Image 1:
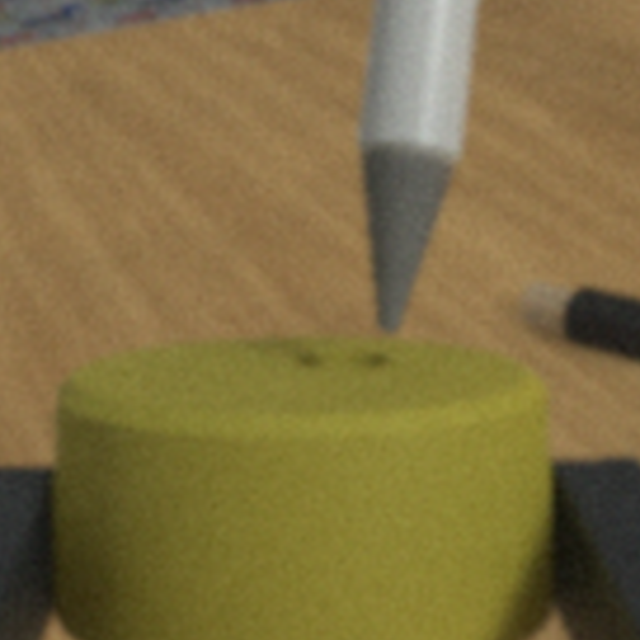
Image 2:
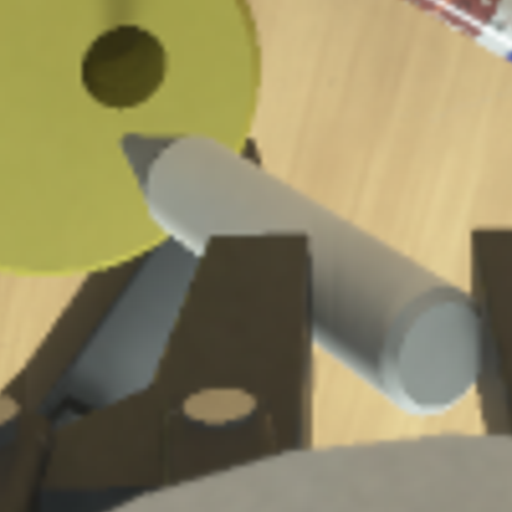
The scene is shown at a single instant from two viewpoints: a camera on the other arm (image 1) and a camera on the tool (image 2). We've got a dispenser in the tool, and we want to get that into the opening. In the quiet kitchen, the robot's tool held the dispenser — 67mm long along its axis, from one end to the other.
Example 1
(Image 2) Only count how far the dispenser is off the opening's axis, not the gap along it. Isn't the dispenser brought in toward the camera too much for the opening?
No
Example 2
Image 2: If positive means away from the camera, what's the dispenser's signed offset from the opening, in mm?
+7 mm
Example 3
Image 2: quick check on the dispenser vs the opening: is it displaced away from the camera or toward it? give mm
away from the camera, 7 mm
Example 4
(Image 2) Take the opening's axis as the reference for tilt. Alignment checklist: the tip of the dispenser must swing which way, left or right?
right
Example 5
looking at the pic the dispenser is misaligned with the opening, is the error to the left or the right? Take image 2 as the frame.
to the left
